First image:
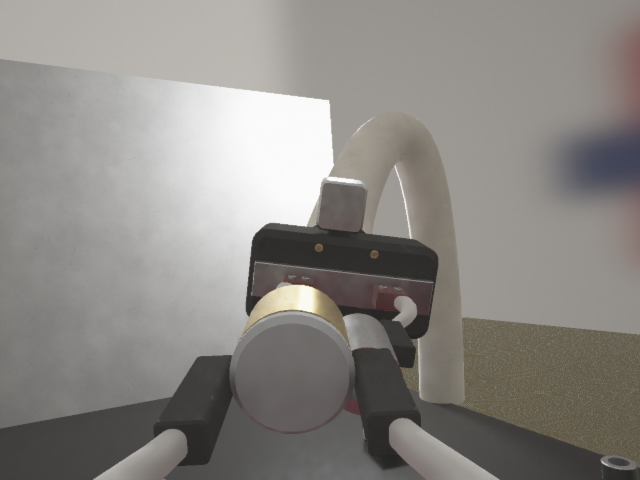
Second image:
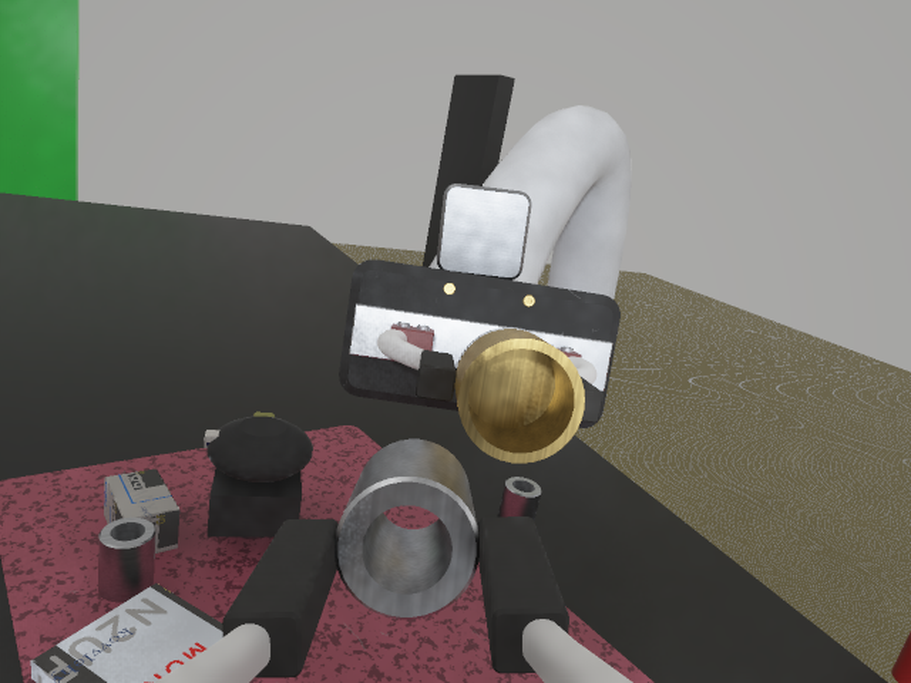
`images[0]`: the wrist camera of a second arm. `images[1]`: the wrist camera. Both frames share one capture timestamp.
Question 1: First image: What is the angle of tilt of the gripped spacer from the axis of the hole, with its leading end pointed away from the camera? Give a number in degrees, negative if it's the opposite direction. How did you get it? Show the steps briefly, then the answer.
Leading end at (366, 381)
30 mm back along its center line: (357, 343)
If it were straight, that would be at (356, 347)
The difference has a component of 4.4 px towards the camera
At about 2.41 px/mm, that's 4.4 / 2.41 = 1.8 mm
Its tail end leans asin(1.8 / 30) = 3° that way, so its leading end points away from the camera
So: 3
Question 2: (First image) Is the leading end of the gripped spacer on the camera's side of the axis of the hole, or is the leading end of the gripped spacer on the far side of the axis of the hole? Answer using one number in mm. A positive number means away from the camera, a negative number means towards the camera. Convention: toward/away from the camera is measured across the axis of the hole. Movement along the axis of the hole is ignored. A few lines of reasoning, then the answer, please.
The first image: leading end at (366, 381), hole at (296, 333)
The second image: leading end at (413, 495), hole at (521, 401)
Let g be the gap along the axis, d the offset away from the first image's camera, and s the offset to the right in the first image
s ≈ 19.8 mm
In the first image it looks -13.8 mm out along the axis: 0.34 g - 0.92 d + 0.2 s = -13.8
In the second image it looks 3.9 mm out along the axis: 0.25 g + 0.65 d - 0.72 s = 3.9
Solving: g = 11.4 mm, d = 23.5 mm
So: 23.5
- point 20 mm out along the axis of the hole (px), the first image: (298, 313)
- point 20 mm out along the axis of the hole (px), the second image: (535, 422)
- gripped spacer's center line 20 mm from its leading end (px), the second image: (409, 526)
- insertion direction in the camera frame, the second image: [-0.03, -0.11, 0.99]
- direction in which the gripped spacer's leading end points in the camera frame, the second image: [-0.03, -0.05, 1.00]
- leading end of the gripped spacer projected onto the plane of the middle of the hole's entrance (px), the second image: (414, 478)
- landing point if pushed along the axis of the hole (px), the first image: (370, 398)
